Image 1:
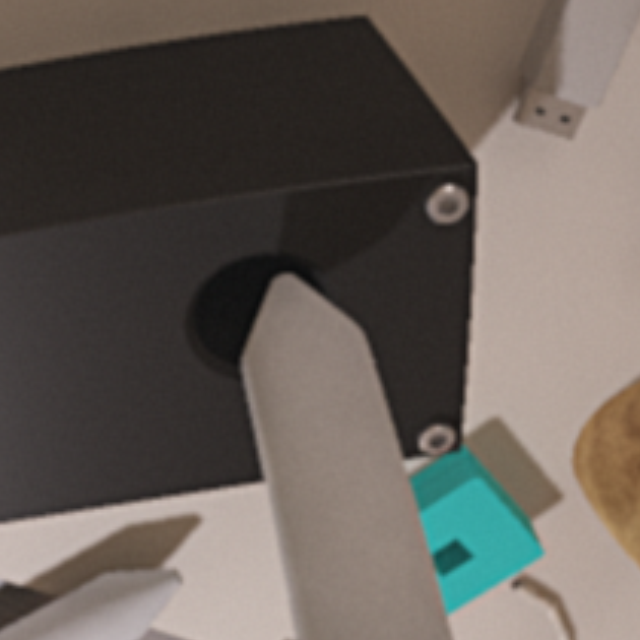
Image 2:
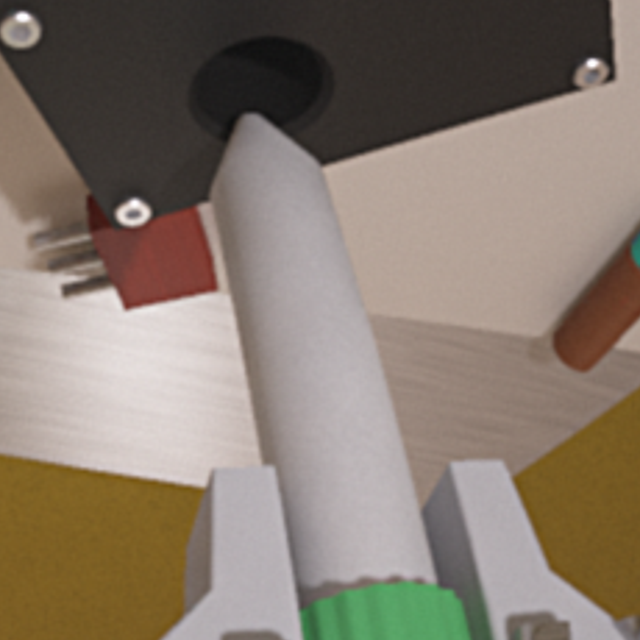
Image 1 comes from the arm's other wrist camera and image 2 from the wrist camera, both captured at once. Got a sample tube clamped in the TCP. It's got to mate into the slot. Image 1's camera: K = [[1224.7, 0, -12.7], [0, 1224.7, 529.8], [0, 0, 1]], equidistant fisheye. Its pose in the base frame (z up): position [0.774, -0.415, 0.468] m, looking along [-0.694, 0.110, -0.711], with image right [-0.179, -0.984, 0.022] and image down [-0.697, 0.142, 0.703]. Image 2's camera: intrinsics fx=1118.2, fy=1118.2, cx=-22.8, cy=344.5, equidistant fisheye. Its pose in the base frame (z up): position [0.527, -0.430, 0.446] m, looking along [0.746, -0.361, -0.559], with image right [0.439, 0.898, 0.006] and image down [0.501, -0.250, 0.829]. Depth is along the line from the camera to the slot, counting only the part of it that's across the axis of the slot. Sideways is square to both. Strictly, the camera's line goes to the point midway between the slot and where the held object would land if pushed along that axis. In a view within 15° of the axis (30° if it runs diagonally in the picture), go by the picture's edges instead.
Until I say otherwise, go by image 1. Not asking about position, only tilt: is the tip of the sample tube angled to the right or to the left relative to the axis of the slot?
Right
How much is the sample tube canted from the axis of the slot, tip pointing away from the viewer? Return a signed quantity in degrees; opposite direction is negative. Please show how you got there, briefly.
Tip at (285, 286)
50 mm back along its center line: (349, 536)
If it were straight, that would be at (366, 509)
The difference has a component of 21.4 px away from the viewer
At about 5.38 px/mm, that's 21.4 / 5.38 = 4.0 mm
Its back end leans asin(4.0 / 50) = 5° that way, so its tip points toward the viewer
So: -5
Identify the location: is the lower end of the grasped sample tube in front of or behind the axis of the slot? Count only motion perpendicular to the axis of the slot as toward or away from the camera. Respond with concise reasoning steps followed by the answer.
Image 1: tip at (285, 286), slot at (262, 318)
Image 2: tip at (250, 124), slot at (261, 93)
Let g be the gap along the axis, d the offset away from image 1's camera, and s the offset to the right in image 1
s ≈ 5.1 mm
In image 1 it looks -3.7 mm out along the axis: 0.6 g + 0.8 d - 0.02 s = -3.7
In image 2 it looks 4.7 mm out along the axis: 0.7 g - 0.67 d + 0.23 s = 4.7
Solving: g = 0.4 mm, d = -4.8 mm
So: In front
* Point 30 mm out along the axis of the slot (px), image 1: (303, 442)
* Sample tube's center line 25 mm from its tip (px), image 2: (277, 226)
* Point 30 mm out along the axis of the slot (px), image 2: (295, 232)
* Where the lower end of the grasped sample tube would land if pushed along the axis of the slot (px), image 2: (249, 122)
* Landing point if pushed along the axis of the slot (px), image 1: (284, 284)
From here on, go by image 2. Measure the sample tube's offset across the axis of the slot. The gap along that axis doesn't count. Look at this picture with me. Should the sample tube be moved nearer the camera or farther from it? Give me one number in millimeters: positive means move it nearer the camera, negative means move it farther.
+6.2 mm
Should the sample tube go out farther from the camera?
No
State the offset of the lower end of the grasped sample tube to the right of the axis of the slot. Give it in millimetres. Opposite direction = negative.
-3.2
